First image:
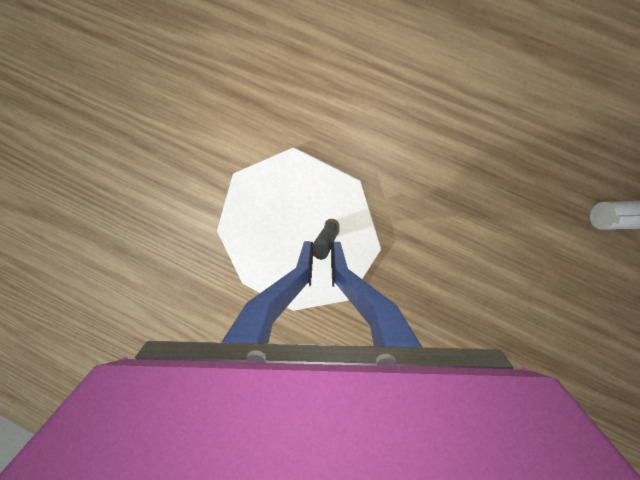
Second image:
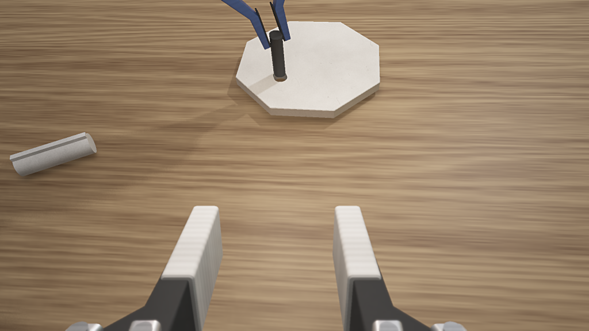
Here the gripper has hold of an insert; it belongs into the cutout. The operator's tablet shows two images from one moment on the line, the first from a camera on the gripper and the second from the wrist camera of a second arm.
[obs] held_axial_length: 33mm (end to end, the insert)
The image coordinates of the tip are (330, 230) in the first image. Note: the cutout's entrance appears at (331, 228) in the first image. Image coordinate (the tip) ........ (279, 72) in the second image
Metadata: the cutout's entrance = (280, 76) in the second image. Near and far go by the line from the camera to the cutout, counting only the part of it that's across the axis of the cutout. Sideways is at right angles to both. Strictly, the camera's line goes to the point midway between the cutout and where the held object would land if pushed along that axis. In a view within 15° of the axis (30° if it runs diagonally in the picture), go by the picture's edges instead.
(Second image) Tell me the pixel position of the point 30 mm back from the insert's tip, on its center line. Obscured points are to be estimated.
(276, 38)

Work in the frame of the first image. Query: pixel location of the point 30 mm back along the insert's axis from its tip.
(321, 247)

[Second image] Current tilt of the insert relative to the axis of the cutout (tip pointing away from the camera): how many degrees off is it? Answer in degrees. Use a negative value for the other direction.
0

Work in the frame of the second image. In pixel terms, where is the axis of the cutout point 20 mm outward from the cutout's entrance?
(277, 54)

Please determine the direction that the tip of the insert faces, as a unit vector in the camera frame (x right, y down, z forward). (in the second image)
[0.05, 0.61, 0.79]

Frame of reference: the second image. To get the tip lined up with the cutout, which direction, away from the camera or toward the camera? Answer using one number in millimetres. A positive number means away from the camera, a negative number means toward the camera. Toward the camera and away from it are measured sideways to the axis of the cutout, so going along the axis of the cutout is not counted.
-1

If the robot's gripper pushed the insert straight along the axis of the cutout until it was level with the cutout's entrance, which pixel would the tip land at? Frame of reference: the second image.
(279, 75)

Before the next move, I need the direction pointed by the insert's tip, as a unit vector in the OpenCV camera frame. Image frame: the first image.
[0.22, -0.33, 0.92]

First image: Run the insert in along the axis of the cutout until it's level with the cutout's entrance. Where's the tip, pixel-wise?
(331, 229)

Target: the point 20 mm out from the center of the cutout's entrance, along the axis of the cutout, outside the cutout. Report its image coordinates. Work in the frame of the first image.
(326, 237)

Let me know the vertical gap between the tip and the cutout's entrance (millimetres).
3 mm
